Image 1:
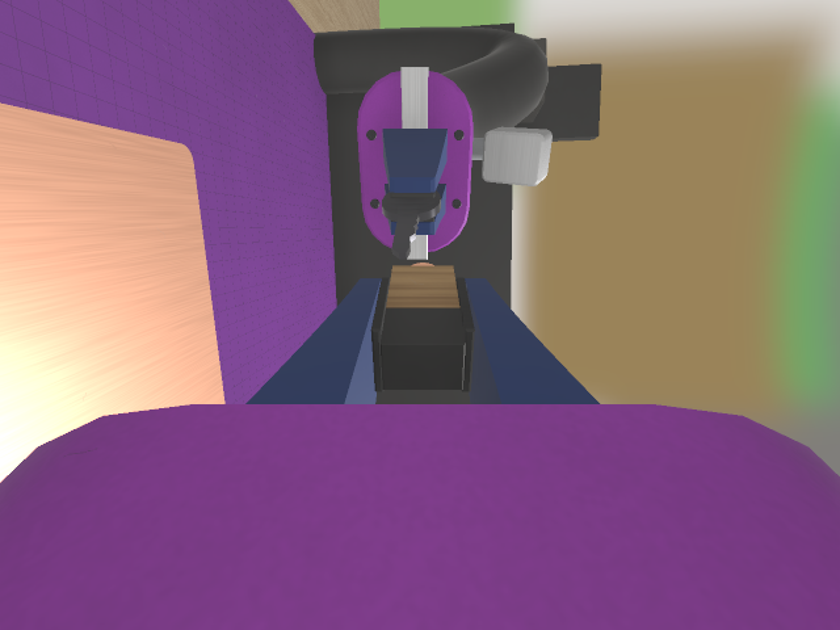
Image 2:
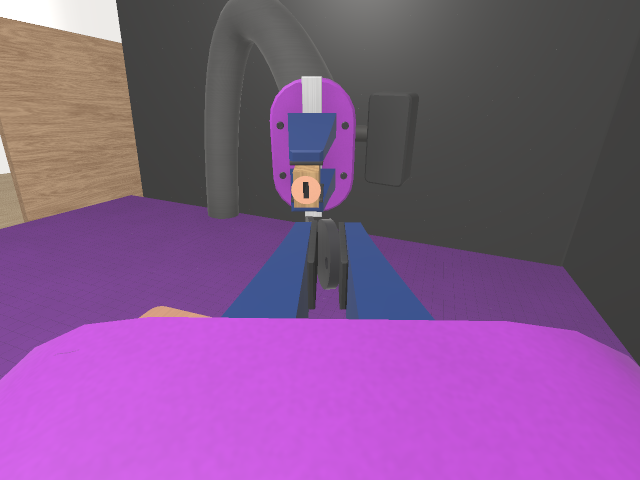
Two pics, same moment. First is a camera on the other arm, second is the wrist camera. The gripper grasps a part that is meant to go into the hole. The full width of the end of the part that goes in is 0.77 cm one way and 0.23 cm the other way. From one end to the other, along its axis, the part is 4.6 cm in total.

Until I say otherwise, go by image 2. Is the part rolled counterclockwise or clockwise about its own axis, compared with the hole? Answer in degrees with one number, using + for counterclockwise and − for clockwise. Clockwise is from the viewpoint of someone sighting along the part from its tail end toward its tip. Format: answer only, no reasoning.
-3.4
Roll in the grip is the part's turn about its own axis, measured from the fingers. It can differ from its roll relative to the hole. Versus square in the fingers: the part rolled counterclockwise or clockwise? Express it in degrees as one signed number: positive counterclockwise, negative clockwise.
-3.0
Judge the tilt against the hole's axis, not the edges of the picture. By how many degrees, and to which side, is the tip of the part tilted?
12.6° to the left
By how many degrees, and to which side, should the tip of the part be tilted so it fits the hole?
12.6° to the right
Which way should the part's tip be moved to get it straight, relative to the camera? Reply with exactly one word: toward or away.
toward
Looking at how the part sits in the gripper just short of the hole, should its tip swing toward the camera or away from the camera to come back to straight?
Its tip should swing 5.9° toward the camera.
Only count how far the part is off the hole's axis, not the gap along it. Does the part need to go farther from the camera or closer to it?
Closer to the camera, by 6 mm.
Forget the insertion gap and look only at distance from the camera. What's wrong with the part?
Too far from the camera.
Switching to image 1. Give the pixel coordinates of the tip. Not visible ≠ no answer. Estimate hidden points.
[402, 256]
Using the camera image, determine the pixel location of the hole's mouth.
[422, 284]
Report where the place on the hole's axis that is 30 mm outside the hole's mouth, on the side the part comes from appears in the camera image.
[422, 248]
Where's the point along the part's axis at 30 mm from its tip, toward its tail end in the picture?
[410, 210]
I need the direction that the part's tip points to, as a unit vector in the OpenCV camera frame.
[-0.06, 0.65, -0.75]
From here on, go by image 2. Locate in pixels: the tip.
[308, 218]
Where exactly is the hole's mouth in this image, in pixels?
[306, 190]
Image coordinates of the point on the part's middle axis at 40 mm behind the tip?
[330, 260]
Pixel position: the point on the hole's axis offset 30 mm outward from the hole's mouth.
[301, 215]
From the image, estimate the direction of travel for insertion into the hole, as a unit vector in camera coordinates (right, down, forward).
[0.02, -0.44, 0.90]
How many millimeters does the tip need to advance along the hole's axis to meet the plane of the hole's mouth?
18 mm
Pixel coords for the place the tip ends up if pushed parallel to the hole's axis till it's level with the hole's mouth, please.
[310, 203]
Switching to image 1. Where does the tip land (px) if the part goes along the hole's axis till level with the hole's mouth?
[400, 278]
